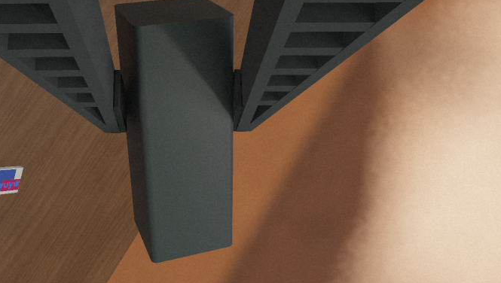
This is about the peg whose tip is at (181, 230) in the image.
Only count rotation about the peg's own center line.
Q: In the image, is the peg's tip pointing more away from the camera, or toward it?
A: Away
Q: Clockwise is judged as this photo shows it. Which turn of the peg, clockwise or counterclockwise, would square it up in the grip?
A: Clockwise
